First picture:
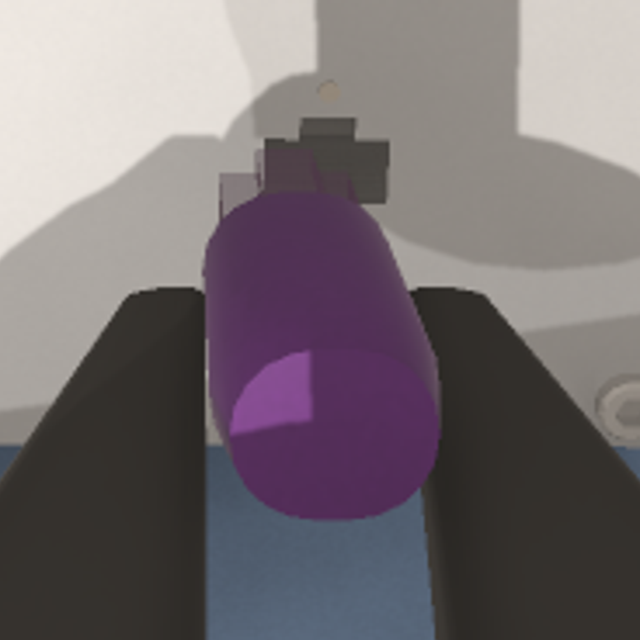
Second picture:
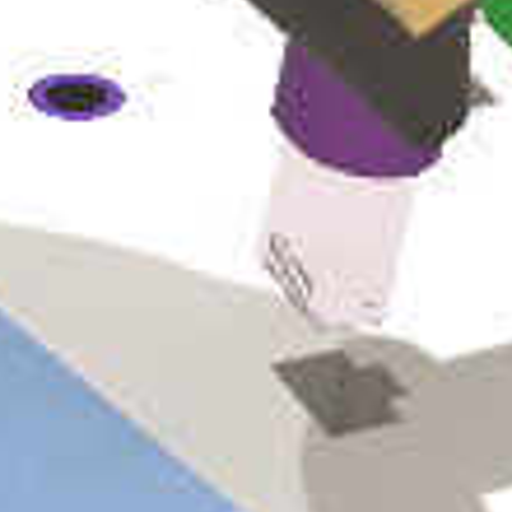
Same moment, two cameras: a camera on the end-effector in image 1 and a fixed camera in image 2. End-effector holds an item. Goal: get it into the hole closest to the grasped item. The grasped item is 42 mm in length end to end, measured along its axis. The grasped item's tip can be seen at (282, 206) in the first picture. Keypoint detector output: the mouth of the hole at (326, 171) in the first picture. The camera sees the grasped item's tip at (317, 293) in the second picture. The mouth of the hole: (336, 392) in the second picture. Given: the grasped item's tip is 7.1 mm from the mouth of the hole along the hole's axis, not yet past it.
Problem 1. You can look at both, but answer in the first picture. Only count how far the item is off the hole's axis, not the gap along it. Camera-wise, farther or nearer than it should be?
Nearer
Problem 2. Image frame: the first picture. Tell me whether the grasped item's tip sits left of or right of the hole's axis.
Left
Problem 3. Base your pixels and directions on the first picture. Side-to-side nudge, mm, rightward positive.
4 mm
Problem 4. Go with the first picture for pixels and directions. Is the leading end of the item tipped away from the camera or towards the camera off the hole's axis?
Away
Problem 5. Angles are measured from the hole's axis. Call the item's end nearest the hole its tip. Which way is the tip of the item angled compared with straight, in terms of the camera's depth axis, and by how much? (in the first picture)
Away from the camera, 9.0°
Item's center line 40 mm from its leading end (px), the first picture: (330, 417)
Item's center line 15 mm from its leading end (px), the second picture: (354, 137)
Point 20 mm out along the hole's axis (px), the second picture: (349, 188)
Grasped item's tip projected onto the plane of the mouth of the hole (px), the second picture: (313, 364)
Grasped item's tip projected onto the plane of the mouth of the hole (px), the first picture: (278, 170)
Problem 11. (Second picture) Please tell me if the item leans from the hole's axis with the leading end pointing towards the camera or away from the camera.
Towards
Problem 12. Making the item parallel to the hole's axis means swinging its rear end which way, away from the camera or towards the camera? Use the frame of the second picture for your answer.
Towards
